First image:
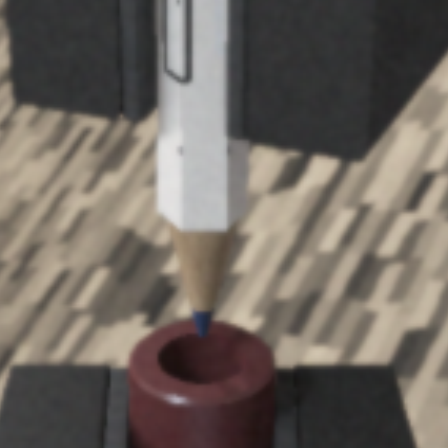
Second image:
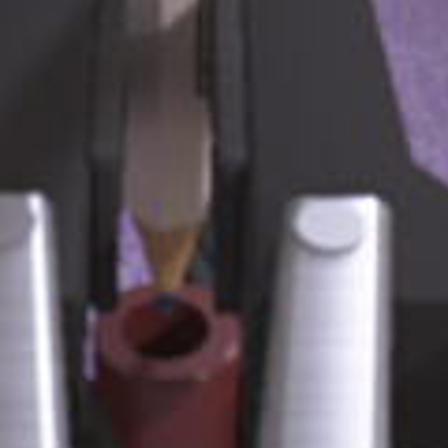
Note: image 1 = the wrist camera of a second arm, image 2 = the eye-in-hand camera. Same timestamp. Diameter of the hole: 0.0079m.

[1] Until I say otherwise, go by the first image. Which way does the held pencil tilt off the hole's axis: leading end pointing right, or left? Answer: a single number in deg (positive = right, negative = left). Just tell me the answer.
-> 0
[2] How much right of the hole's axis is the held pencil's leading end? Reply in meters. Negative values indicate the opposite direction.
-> 0.000
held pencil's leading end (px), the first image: (202, 335)
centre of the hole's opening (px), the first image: (202, 357)
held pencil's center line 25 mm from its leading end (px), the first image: (203, 73)
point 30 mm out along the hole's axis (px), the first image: (202, 43)
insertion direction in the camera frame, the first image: [0.00, 0.84, 0.55]
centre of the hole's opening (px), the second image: (165, 328)
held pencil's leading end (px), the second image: (165, 311)
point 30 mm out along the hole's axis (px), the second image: (169, 54)
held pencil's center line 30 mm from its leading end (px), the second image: (169, 32)
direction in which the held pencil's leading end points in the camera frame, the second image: [-0.02, 0.83, 0.56]
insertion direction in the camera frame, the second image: [-0.02, 0.83, 0.56]
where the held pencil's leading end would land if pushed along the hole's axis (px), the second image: (165, 330)
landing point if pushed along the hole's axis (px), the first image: (202, 356)
